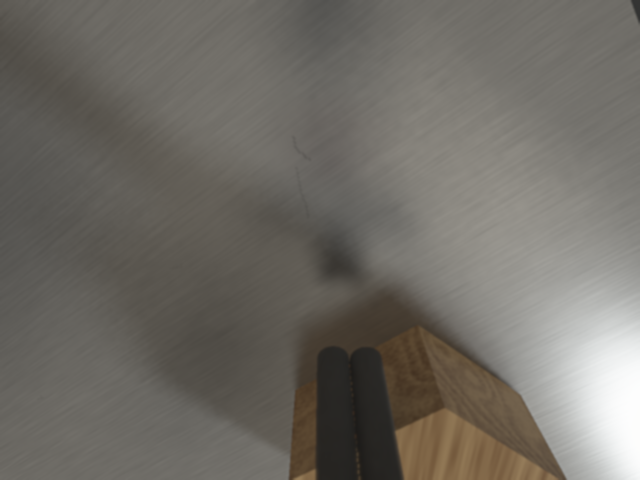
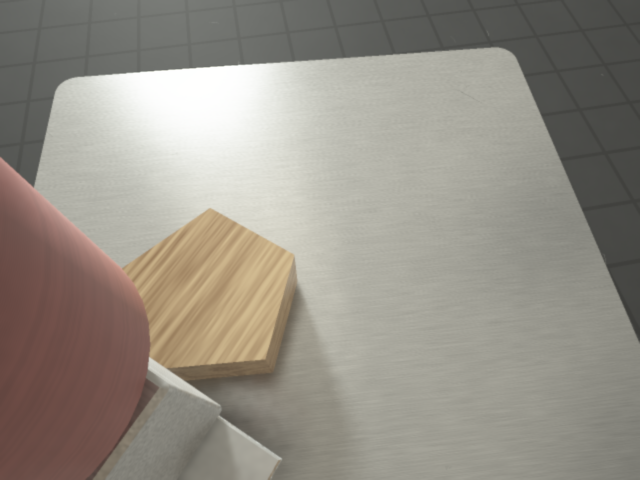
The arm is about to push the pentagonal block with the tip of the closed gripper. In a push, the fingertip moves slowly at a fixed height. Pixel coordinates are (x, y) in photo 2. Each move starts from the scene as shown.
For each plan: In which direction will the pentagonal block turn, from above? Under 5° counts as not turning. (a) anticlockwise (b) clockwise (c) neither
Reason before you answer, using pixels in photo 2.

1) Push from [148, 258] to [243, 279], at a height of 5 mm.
Center of mass: [216, 299]
Looking along the push, its line passes 18 mm left of the center of mass.
Pushing on the left turns it clockwise.
Answer: b

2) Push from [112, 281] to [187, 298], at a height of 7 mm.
Center of mass: [216, 299]
The line of the push goes through the center of mass.
That leaves almost no lever to turn it.
Answer: c

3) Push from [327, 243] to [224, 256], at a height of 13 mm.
Center of mass: [216, 299]
Looking along the push, its line passes 26 mm right of the center of mass.
Pushing on the right turns it counterclockwise.
Answer: a

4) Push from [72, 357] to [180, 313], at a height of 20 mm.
Center of mass: [216, 299]
The line of the push goes through the center of mass.
That leaves almost no lever to turn it.
Answer: c

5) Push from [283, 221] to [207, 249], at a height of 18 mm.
Center of mass: [216, 299]
Looking along the push, its line passes 29 mm right of the center of mass.
Pushing on the right turns it counterclockwise.
Answer: a
